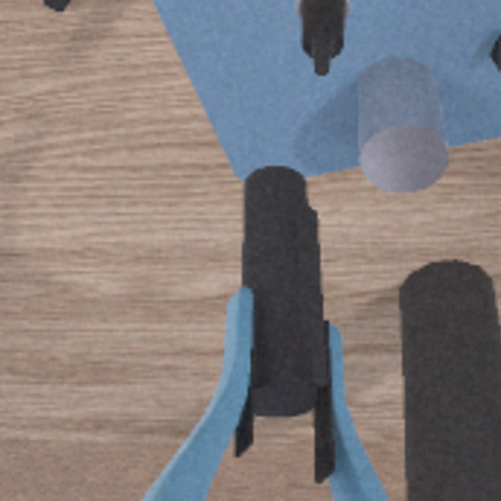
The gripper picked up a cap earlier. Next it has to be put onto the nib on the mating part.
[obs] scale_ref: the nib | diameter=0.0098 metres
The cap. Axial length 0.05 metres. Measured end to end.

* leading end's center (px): [275, 186]
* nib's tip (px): [321, 69]
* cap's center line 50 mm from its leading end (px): [279, 400]
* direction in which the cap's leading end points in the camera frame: [-0.02, -0.77, 0.64]
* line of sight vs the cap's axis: 49°
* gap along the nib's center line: 6 mm
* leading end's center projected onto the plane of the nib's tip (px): [276, 167]
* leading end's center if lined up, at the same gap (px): [321, 87]
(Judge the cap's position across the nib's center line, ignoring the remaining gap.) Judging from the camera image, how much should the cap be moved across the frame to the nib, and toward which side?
8 mm toward the right
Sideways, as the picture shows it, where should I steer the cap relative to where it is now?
Further right
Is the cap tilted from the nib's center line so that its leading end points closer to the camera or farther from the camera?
closer
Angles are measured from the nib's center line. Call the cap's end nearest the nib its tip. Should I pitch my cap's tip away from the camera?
Yes.
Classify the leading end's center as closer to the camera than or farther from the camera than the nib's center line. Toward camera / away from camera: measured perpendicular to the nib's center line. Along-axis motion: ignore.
farther
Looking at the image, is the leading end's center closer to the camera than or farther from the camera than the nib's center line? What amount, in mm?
farther, 26 mm
